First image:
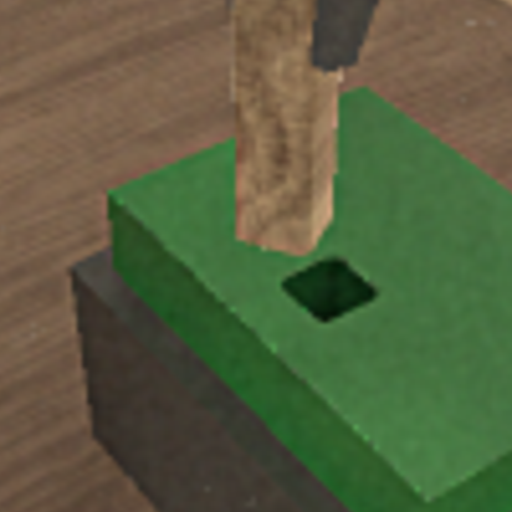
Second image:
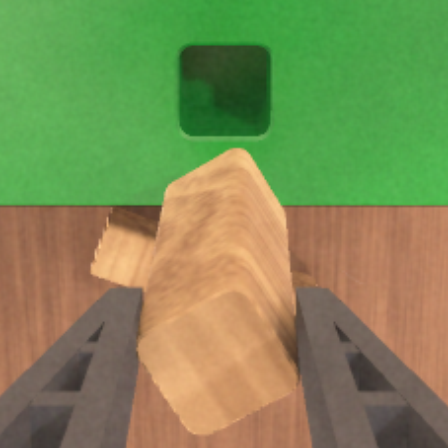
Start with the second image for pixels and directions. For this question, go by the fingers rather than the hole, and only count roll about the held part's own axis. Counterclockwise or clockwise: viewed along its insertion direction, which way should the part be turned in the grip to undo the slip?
It should be turned clockwise in the grip.

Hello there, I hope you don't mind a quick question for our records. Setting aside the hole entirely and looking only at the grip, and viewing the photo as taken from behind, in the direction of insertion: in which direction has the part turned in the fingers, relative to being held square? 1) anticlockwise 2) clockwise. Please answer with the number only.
1

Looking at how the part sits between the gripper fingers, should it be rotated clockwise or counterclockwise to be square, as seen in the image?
Clockwise

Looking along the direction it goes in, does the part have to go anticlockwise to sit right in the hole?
No

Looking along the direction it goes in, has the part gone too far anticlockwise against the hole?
Yes

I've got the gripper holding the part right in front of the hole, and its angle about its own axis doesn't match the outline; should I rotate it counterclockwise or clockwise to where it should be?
Rotate it 31.0° clockwise.

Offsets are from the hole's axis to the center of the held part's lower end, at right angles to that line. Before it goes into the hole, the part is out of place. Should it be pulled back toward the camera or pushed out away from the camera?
Pulled back

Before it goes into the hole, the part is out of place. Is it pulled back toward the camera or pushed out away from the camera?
Pushed out
